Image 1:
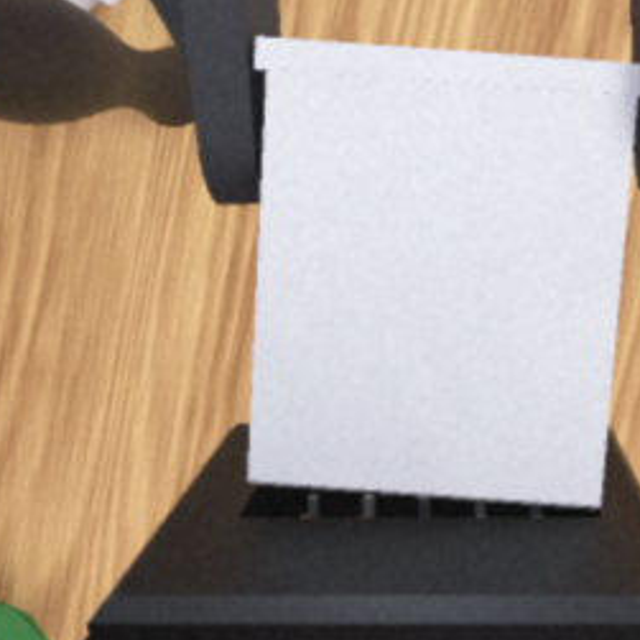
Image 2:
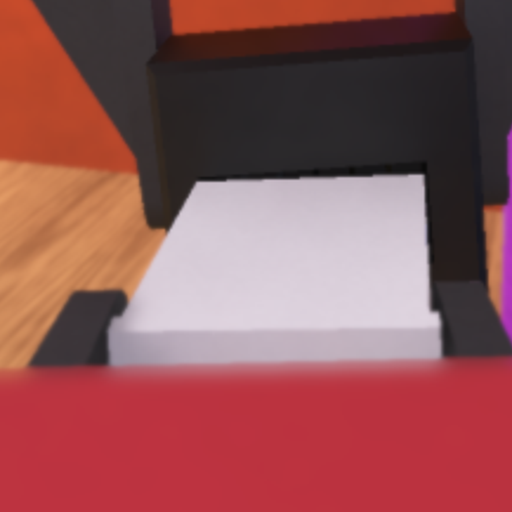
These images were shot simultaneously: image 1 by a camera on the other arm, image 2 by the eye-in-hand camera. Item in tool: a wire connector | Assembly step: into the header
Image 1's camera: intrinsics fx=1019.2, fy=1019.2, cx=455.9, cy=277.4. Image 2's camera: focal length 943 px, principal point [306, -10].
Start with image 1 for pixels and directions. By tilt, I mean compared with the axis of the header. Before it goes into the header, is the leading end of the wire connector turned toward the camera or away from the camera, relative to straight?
toward
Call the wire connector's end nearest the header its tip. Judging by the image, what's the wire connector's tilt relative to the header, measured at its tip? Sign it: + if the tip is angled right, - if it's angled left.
-4°
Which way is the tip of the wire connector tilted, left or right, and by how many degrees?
Left, 4 degrees
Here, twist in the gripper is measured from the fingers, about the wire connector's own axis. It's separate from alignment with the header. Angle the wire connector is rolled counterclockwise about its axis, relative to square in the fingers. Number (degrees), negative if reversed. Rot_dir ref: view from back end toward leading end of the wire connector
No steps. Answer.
+3
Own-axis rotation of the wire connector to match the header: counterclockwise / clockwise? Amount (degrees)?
counterclockwise, 1 degree
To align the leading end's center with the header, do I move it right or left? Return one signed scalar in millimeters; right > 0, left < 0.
-0.3
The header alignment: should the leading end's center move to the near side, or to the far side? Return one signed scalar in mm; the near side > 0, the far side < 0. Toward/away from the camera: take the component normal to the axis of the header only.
0.0
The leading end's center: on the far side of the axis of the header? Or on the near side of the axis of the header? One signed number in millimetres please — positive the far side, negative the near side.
0.0
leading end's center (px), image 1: [426, 472]
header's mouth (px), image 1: [423, 487]
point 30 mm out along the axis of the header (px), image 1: [421, 70]
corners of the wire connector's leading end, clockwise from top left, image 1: [277, 439], [582, 462], [599, 510], [247, 484]
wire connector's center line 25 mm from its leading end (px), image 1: [450, 128]
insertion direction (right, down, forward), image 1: [0.00, 0.99, 0.15]
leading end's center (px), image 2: [312, 225]
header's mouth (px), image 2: [315, 220]
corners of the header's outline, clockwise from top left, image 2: [196, 177], [426, 161], [434, 263], [207, 278]
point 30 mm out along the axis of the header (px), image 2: [304, 379]
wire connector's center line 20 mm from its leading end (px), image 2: [289, 327]
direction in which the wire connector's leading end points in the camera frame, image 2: [0.11, -0.19, 0.98]
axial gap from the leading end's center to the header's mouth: 1.1 mm
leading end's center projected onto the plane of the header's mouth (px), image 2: [313, 221]
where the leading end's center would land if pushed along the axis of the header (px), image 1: [426, 487]
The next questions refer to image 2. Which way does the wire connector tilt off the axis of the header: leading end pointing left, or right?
right
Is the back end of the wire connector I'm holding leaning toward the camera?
No.
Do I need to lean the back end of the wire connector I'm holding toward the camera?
Yes.
